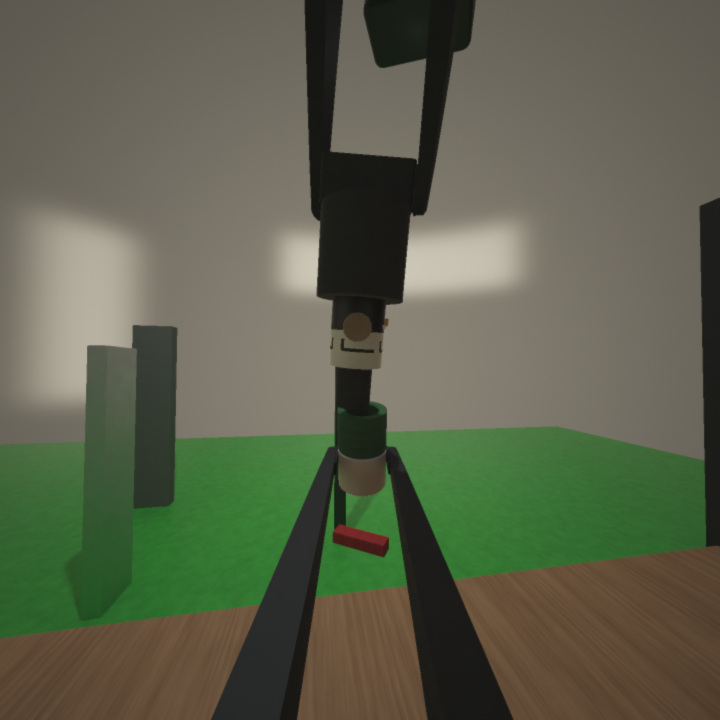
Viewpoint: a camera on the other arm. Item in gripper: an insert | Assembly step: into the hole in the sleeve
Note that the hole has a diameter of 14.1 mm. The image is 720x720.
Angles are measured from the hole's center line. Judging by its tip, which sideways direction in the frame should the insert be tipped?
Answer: Right
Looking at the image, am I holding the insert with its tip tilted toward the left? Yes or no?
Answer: Yes
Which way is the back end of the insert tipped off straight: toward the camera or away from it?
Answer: The back end is tipped away from the camera.
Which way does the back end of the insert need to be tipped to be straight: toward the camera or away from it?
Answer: The back end needs to be tipped toward the camera.
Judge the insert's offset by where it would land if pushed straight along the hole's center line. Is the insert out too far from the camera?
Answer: No
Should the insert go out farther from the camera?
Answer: Yes
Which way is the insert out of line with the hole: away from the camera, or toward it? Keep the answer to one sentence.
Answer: It is out of line toward the camera.
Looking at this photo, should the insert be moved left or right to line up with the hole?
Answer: It should be moved right.
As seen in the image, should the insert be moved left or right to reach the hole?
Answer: Right
